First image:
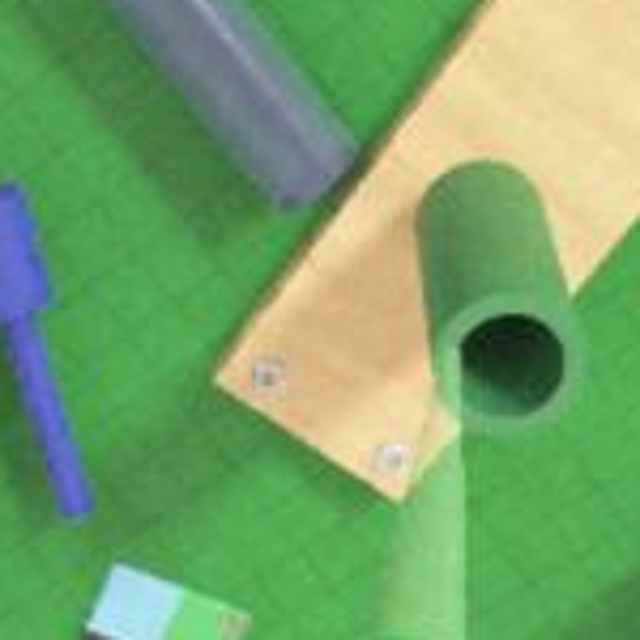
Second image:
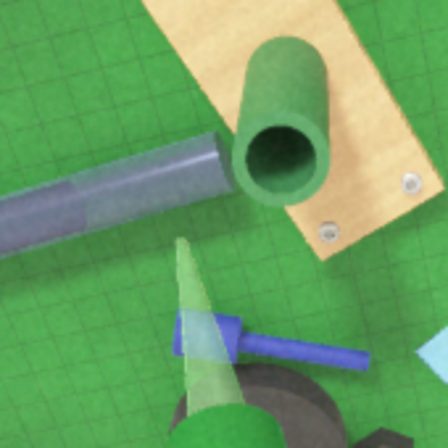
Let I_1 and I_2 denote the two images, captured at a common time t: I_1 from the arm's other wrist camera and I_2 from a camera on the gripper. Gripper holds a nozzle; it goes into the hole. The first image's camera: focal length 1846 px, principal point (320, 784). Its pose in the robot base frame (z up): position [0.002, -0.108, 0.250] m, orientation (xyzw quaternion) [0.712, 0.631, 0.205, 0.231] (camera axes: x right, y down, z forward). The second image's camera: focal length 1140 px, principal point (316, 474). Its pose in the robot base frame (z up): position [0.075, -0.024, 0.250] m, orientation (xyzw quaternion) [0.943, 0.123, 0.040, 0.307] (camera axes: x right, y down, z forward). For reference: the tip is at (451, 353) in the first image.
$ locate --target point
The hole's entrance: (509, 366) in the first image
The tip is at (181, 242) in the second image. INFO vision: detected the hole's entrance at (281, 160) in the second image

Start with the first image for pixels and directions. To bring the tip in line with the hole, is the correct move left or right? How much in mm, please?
6 mm right

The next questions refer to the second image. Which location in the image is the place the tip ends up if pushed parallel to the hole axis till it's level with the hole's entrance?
(195, 177)

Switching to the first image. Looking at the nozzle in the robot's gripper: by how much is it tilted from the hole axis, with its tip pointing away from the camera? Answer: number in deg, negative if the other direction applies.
-14

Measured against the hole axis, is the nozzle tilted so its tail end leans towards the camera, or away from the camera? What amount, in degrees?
14 degrees away

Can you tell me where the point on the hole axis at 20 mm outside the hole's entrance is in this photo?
(525, 443)

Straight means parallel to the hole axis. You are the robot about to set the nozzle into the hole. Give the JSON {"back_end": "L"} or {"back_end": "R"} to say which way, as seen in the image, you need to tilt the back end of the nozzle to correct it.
{"back_end": "R"}

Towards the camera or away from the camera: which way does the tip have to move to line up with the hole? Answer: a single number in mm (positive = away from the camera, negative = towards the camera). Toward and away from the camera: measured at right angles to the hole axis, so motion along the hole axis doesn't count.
15

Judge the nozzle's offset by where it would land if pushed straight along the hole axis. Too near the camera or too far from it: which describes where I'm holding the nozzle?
Too near the camera.

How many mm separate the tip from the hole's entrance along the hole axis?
27 mm

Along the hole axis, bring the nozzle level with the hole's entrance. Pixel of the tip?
(436, 254)

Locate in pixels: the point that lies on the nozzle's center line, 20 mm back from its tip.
(434, 493)

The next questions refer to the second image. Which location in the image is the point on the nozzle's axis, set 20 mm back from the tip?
(198, 323)

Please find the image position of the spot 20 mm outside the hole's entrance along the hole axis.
(278, 204)

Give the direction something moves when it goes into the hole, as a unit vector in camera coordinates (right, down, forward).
[0.00, -0.59, 0.81]

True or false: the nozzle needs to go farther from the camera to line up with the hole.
False

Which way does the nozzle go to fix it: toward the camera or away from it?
Toward the camera, 6 mm.
